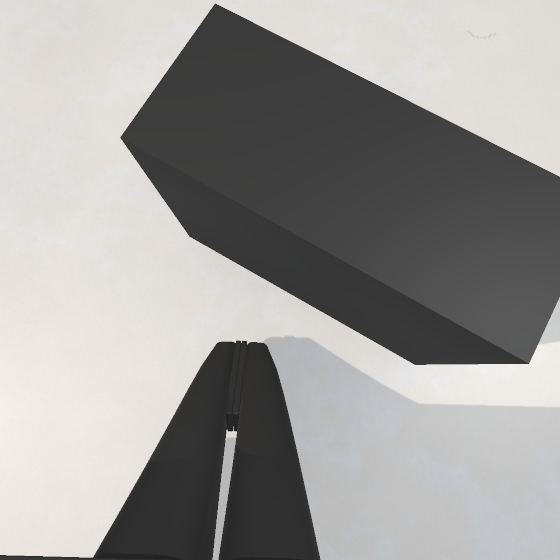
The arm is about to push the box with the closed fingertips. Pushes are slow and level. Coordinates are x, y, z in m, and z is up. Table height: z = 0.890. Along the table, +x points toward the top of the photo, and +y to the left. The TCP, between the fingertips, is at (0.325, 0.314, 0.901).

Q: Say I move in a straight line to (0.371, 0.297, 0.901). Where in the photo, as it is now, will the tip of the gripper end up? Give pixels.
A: (306, 184)

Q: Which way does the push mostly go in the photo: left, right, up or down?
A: up

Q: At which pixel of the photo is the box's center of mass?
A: (336, 223)

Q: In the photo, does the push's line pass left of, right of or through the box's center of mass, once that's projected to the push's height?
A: Left of it

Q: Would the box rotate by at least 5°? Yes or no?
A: Yes
